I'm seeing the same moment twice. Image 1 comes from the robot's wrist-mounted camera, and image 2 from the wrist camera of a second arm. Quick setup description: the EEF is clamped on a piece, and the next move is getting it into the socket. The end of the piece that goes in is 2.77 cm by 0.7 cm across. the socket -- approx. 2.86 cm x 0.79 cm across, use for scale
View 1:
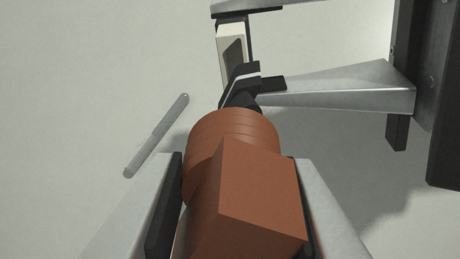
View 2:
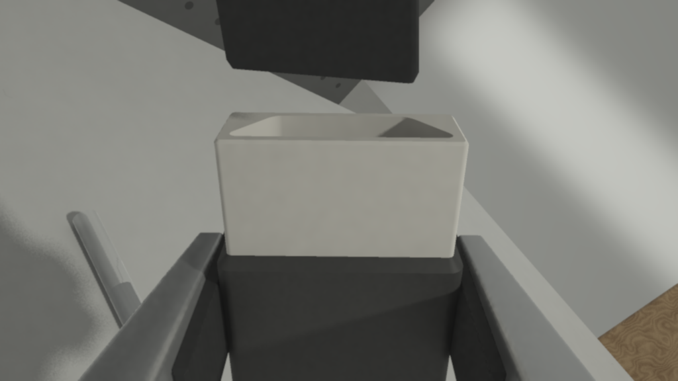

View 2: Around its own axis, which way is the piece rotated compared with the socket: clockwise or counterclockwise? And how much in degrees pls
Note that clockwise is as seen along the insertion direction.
clockwise, 31 degrees
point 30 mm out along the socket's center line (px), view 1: [233, 110]
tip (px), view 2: [326, 68]
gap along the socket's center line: 7.6 mm
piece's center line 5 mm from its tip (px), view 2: [322, 27]
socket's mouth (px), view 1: [235, 74]

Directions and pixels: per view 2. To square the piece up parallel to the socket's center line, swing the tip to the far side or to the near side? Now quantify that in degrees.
far side, 1 degree
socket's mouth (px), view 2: [341, 126]
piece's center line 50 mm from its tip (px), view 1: [231, 181]
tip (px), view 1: [235, 87]
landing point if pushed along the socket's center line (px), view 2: [326, 125]
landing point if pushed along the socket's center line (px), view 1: [235, 79]
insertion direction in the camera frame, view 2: [-0.01, 0.88, 0.47]
